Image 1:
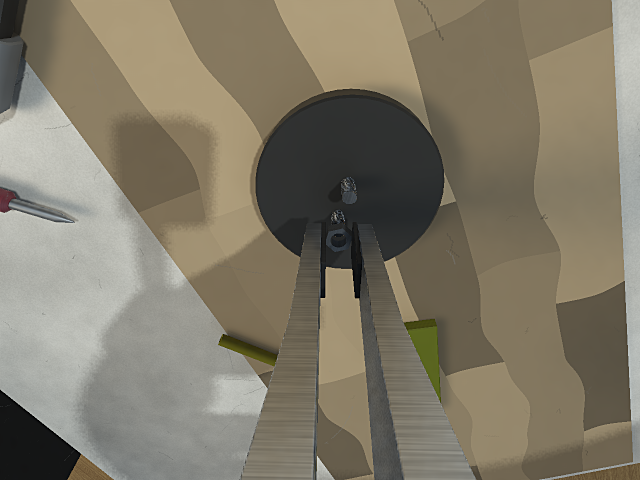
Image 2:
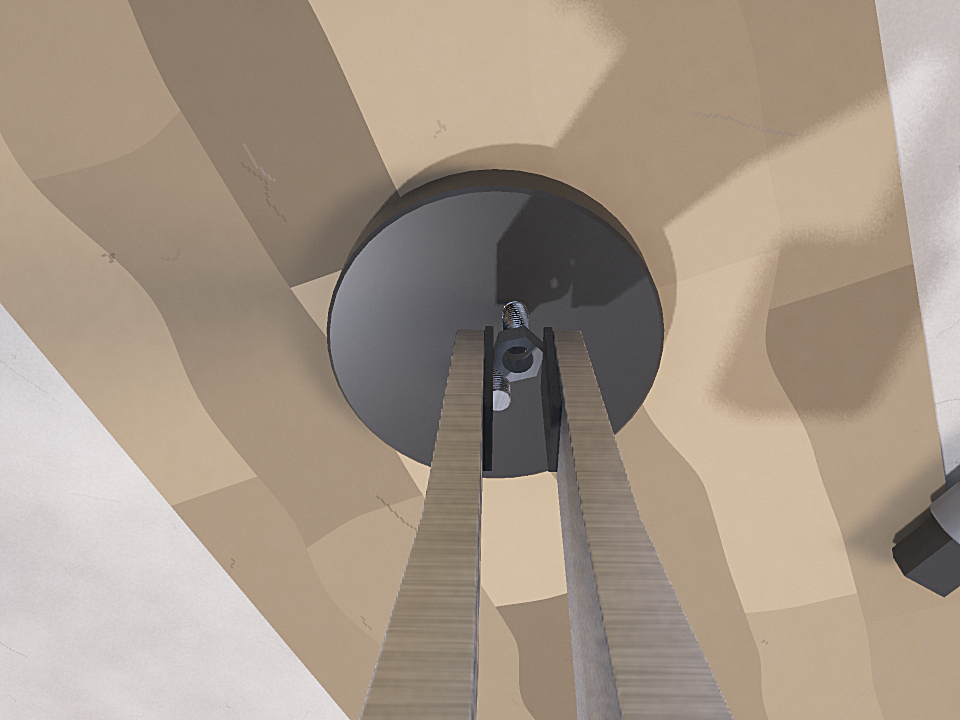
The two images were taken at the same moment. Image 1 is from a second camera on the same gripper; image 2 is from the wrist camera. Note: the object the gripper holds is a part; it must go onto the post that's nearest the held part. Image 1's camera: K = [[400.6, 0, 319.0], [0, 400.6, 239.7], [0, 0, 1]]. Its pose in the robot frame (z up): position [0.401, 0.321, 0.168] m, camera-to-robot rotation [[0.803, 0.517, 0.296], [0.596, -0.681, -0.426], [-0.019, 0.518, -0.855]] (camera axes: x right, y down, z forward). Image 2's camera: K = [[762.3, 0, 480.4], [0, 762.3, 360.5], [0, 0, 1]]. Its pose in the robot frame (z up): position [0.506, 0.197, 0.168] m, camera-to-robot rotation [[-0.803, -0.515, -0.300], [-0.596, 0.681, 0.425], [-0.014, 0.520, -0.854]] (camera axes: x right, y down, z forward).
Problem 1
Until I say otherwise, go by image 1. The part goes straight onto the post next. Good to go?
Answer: Yes. It's lined up and straight, so guide it straight on.
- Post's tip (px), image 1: (338, 231)
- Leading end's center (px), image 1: (338, 233)
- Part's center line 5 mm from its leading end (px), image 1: (338, 240)
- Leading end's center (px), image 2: (517, 347)
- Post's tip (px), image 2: (516, 342)
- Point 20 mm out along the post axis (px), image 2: (519, 395)
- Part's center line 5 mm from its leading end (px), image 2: (517, 359)
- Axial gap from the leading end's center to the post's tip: 2 mm
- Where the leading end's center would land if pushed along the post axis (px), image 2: (516, 342)
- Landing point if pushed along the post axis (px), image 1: (338, 231)
